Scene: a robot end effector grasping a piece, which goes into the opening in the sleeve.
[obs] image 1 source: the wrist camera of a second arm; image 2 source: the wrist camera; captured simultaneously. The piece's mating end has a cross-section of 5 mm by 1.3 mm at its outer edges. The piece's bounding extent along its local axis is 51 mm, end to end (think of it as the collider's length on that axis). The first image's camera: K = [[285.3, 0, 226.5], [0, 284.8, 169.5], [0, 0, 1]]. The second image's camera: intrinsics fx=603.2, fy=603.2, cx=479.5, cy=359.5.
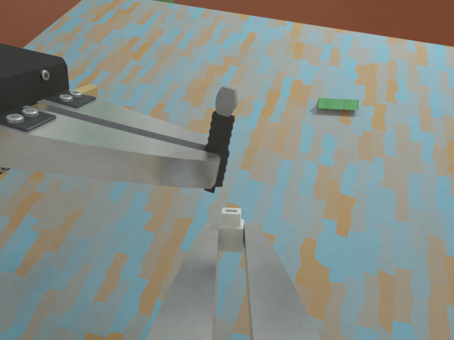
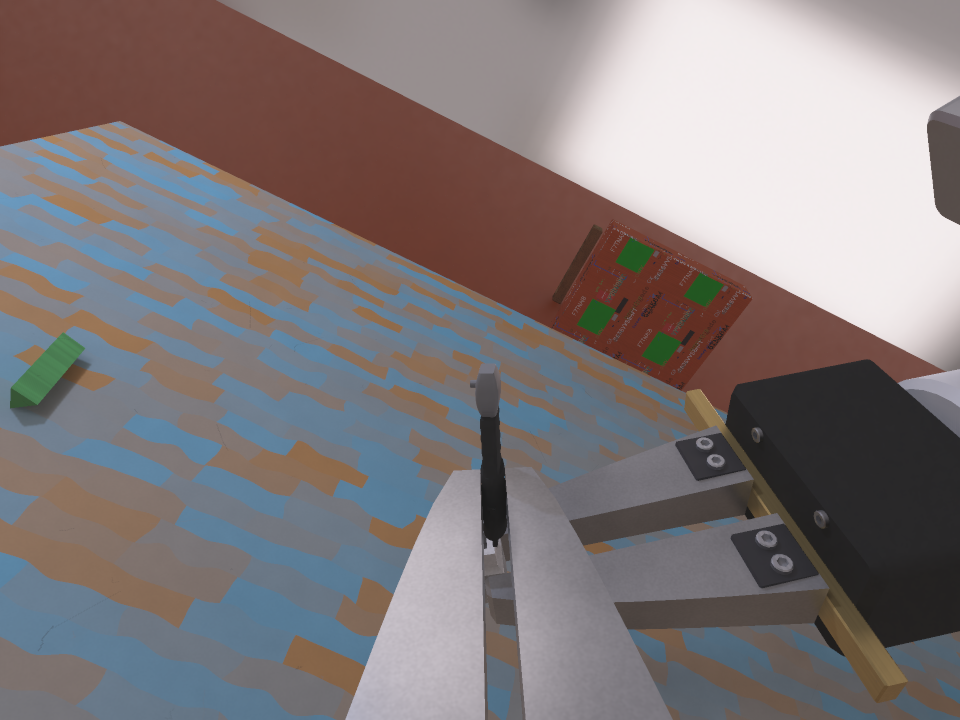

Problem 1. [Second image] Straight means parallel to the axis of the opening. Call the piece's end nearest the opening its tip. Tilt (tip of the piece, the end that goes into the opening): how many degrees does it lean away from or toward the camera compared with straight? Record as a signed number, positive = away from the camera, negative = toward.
-11°
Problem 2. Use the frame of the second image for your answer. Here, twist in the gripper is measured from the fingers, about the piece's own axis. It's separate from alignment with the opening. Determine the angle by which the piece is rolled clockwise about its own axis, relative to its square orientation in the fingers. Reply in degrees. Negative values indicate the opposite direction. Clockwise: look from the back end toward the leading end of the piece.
8
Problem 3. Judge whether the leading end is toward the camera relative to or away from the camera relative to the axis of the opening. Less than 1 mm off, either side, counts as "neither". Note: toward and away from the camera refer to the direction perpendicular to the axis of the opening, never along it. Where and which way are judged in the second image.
toward
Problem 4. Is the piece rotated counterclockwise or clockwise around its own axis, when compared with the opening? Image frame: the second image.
clockwise
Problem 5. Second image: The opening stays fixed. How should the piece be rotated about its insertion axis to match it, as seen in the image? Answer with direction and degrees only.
counterclockwise 10 degrees
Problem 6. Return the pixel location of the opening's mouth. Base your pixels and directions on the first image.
(231, 210)
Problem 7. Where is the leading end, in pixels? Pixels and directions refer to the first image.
(209, 191)
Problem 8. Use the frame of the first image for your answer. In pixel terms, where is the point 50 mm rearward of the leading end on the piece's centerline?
(228, 90)
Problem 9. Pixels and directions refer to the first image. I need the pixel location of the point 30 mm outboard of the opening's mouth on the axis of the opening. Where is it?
(231, 156)
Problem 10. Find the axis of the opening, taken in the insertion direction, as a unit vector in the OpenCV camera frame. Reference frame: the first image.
[0.01, 0.92, 0.38]
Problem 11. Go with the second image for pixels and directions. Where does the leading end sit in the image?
(496, 540)
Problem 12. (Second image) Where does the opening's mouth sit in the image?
(483, 540)
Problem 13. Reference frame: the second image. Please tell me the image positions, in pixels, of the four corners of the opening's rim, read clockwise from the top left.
(479, 532), (485, 531), (487, 548), (480, 549)
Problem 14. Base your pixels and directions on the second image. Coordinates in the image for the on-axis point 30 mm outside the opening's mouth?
(465, 472)
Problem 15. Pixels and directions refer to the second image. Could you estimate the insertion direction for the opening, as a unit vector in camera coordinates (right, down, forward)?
[0.15, 0.78, 0.61]
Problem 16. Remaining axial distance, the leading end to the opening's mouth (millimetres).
13 mm
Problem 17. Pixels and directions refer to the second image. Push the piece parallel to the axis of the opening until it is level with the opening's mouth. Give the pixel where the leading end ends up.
(502, 569)
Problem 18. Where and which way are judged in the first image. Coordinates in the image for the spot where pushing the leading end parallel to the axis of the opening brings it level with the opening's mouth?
(210, 214)
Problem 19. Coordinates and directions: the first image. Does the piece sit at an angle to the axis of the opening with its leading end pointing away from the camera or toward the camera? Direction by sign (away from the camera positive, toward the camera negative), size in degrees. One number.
8
